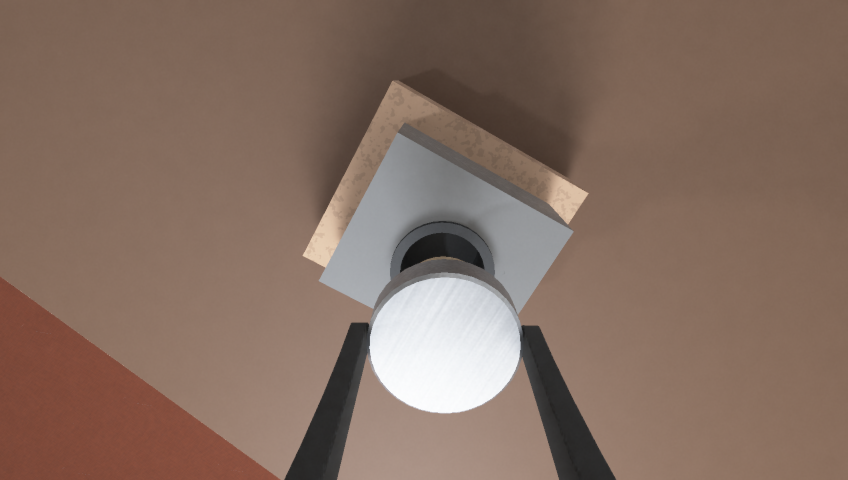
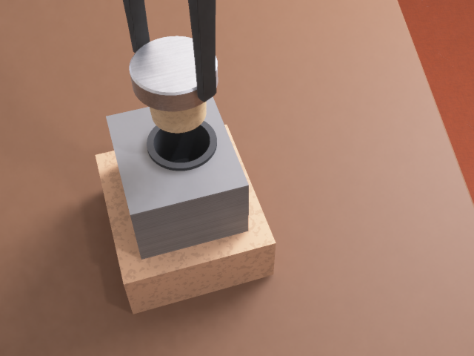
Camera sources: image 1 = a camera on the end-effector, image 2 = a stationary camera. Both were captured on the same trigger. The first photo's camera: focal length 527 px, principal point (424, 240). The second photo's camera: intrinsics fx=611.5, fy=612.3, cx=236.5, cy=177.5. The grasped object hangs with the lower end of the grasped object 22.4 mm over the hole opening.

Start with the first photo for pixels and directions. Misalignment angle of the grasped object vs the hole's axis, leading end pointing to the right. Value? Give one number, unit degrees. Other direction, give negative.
0.0

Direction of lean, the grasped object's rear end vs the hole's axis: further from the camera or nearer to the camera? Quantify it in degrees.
0.0°

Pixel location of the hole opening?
(442, 273)

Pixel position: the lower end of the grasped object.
(443, 297)

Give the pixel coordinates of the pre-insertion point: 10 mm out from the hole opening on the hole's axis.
(442, 283)

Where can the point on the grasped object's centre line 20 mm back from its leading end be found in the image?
(444, 324)

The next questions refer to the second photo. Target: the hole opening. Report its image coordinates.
(181, 141)

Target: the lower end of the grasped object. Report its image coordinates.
(179, 112)

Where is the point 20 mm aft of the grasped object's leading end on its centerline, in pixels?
(175, 85)

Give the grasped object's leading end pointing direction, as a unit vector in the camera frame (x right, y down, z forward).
[0.01, 0.62, 0.78]

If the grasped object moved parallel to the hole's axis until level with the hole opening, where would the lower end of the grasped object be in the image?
(182, 140)

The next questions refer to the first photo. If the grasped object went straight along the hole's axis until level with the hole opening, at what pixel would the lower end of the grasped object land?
(442, 274)
